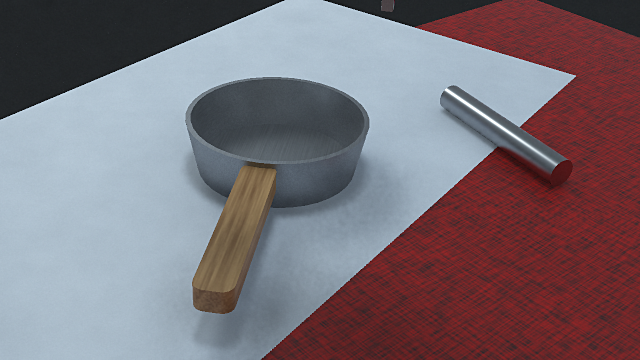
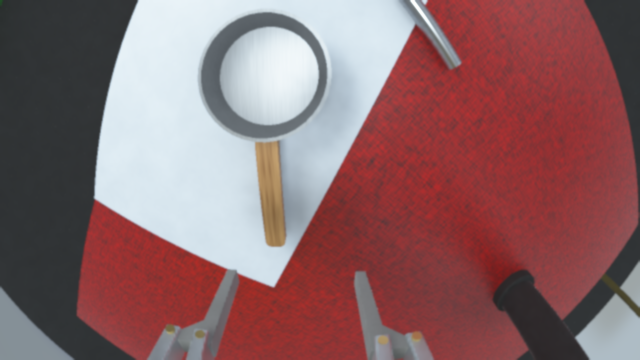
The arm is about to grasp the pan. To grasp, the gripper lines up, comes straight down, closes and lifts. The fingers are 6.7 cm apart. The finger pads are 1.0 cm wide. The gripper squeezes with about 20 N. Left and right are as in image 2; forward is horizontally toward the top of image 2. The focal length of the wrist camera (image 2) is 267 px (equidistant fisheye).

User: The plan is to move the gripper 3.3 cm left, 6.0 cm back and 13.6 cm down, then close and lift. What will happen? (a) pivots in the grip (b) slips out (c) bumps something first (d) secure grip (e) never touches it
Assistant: a

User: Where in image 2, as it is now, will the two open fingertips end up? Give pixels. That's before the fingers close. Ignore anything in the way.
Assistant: [246, 236] and [305, 237]

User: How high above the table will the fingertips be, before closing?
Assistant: 2.7 cm
